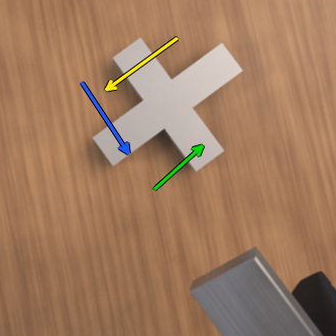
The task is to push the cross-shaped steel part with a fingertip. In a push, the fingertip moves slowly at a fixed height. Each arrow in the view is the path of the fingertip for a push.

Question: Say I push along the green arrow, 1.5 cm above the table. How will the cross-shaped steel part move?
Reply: It slides, and turns counterclockwise by about 15° (seen from above).
